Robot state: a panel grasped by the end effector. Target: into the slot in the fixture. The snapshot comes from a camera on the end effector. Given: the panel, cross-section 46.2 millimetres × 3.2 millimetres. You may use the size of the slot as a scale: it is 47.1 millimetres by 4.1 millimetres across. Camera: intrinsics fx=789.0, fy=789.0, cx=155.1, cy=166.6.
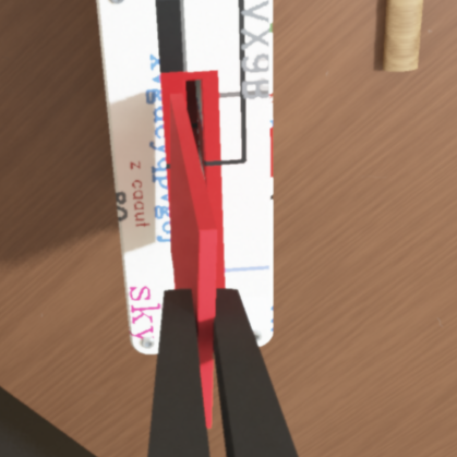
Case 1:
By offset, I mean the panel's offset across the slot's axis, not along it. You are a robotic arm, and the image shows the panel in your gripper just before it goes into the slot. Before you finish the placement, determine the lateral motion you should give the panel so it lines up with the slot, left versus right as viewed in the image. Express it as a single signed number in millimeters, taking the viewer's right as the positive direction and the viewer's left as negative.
+6 mm
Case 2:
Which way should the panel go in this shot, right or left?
It should go right.
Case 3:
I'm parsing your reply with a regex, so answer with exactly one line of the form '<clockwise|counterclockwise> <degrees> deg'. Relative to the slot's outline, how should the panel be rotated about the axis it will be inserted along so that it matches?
counterclockwise 3 deg
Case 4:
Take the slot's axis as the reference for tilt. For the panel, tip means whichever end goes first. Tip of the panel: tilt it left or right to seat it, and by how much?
Right by 2°
